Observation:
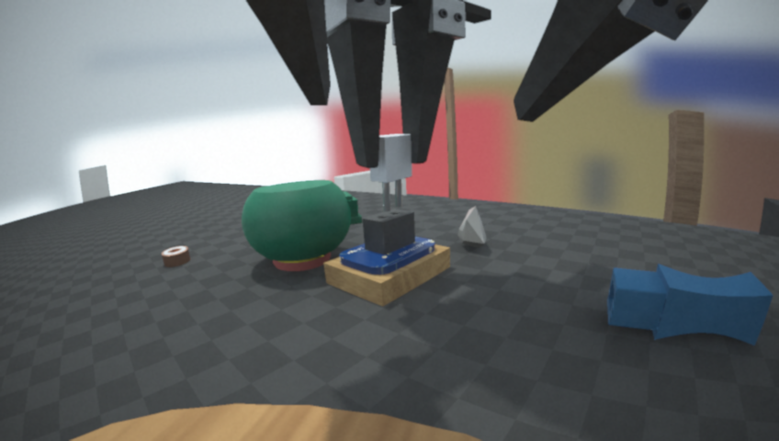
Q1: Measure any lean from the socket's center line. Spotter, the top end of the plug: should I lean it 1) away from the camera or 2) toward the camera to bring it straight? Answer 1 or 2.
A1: 1
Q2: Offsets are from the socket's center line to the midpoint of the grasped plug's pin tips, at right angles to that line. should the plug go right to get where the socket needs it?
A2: no
